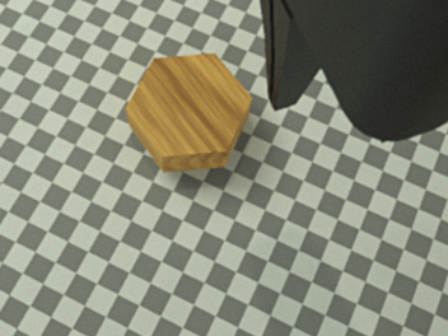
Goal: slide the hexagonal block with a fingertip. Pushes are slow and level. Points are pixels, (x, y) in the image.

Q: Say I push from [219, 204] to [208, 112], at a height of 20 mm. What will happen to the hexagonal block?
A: It slides, and turns counterclockwise by about 20° (seen from above).
